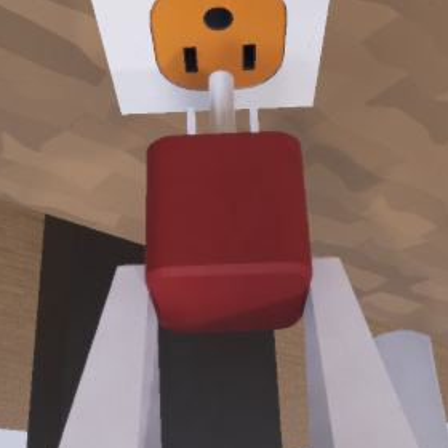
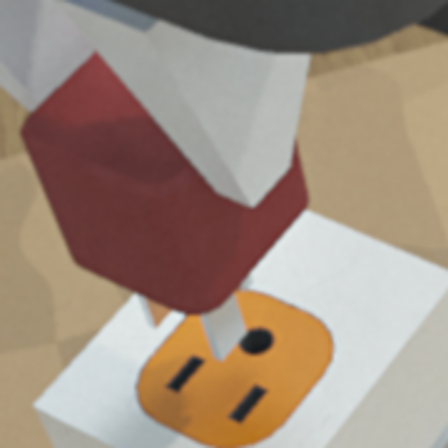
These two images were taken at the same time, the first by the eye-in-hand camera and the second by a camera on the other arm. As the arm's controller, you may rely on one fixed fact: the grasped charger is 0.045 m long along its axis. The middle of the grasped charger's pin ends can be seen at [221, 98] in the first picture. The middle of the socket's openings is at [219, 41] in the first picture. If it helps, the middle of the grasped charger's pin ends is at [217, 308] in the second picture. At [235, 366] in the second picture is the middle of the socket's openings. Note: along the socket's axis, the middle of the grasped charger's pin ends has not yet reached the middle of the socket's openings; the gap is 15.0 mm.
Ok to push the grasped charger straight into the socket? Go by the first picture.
Yes. It's lined up and straight, so push it straight in.
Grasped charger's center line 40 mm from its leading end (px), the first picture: [228, 279]
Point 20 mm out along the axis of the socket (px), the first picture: [222, 118]
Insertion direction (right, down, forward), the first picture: [-0.04, -0.93, 0.38]
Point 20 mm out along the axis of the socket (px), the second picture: [210, 288]
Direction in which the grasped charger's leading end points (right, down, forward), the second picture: [0.05, 0.61, 0.79]
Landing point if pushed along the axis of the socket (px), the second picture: [236, 365]
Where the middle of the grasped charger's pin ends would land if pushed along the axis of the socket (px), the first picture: [219, 40]

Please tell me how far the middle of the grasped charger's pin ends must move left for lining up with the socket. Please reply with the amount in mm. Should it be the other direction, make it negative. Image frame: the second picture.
0.1

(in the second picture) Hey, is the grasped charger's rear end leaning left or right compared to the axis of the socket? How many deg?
0°
